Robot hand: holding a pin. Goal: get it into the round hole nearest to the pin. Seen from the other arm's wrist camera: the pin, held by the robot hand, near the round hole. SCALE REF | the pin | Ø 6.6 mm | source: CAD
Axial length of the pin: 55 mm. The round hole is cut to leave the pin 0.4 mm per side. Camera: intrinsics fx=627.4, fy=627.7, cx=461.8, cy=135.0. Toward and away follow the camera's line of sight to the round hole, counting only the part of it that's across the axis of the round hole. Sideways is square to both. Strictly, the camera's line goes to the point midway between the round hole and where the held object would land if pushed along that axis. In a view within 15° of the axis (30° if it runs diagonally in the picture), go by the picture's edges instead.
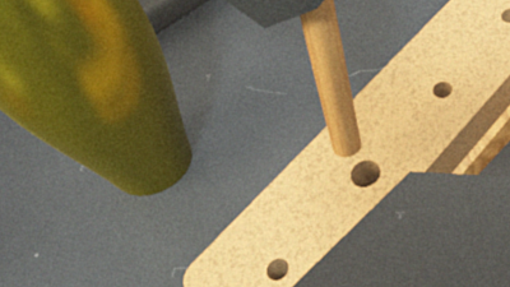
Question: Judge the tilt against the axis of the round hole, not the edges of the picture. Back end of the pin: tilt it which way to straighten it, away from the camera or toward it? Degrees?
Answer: Toward the camera, 8°
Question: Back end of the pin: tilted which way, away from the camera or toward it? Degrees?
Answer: Away from the camera, 8°
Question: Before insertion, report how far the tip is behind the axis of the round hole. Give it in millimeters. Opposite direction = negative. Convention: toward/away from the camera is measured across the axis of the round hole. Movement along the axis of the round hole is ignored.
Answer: 2.0
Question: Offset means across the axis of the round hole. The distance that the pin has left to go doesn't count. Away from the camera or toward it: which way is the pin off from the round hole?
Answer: away
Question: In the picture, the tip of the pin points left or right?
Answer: left
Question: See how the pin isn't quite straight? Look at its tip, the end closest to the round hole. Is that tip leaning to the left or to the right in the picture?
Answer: Left
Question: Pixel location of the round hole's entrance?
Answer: [365, 173]
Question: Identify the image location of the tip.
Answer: [347, 147]
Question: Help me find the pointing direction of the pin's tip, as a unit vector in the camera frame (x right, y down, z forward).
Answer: [0.01, 0.68, 0.74]
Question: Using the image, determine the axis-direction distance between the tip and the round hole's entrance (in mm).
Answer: 10.6 mm
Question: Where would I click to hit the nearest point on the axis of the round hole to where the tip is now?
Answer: [354, 152]
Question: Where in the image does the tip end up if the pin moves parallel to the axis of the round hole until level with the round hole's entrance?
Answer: [358, 168]
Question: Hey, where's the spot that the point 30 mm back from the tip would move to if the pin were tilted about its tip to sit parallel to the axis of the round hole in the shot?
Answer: [305, 69]
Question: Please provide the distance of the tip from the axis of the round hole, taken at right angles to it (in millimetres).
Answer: 2.2 mm
